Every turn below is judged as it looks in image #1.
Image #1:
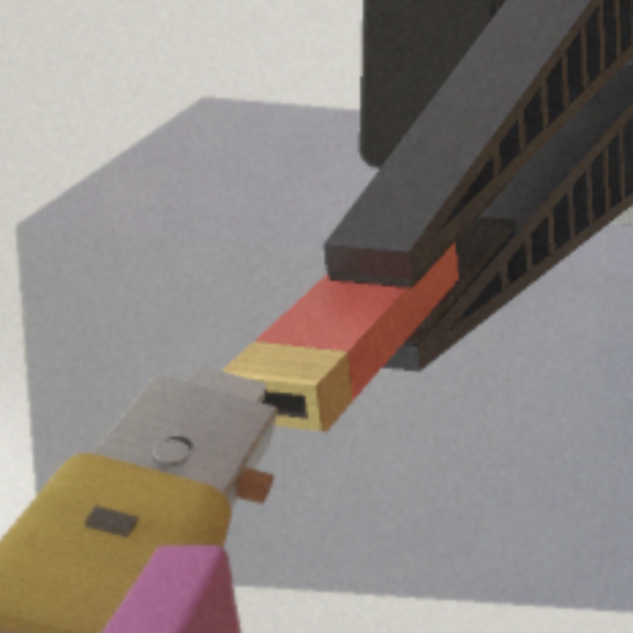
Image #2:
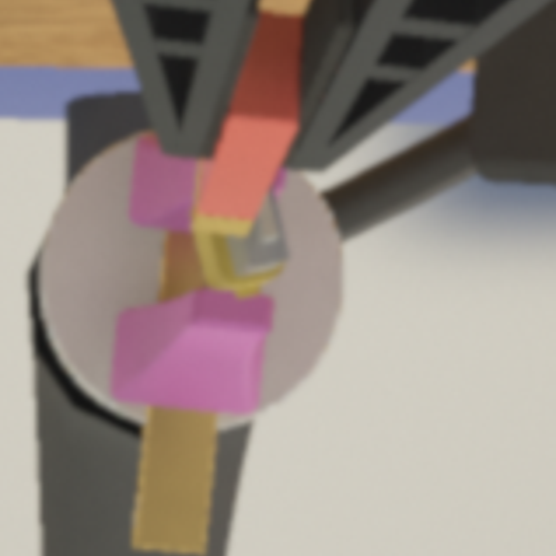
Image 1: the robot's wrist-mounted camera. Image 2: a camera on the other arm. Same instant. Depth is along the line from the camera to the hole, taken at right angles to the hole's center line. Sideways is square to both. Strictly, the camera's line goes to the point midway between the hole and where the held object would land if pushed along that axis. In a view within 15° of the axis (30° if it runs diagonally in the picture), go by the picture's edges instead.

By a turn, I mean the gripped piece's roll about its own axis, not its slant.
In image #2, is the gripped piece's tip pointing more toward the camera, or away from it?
toward
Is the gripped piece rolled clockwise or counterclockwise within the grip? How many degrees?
clockwise, 19°
